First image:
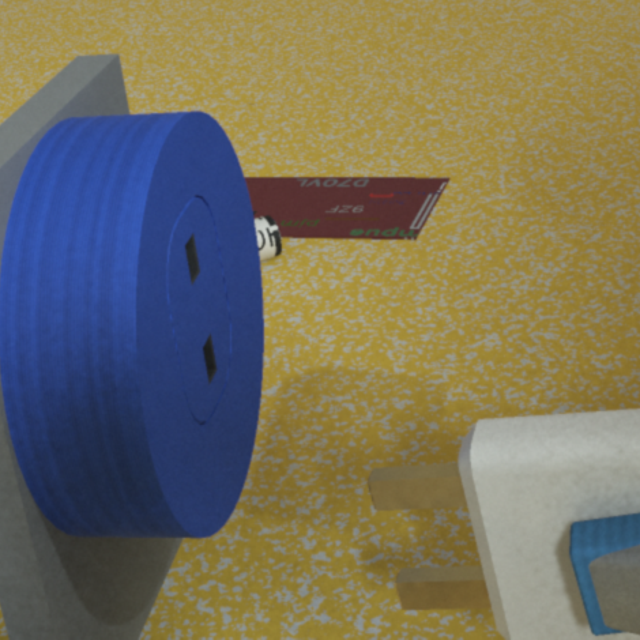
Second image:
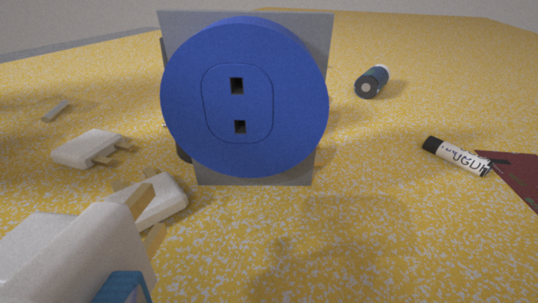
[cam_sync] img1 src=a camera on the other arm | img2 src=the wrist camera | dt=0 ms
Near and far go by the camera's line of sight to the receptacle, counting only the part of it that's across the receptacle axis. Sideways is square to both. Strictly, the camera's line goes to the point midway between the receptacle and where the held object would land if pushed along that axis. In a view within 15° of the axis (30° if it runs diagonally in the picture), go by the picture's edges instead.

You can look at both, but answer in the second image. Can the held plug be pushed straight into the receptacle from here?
Not yet. Tilt the held plug's back end 7° to the right and 4° away from the viewer, pivoting on its tip. Shift the held plug 15.8 mm to the right and 41.6 mm toward the viewer. Then push it straight in.
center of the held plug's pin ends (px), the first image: (385, 540)
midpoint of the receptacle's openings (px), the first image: (201, 309)
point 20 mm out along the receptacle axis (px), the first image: (301, 307)
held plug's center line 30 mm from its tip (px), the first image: (552, 533)
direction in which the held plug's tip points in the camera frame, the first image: [-0.95, 0.10, 0.31]
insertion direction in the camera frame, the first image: [-0.98, 0.03, 0.19]
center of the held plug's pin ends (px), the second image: (156, 208)
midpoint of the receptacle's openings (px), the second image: (238, 107)
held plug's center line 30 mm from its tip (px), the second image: (108, 274)
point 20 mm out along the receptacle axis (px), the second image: (232, 128)
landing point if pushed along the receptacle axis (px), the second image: (184, 155)
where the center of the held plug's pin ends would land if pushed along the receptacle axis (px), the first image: (179, 538)
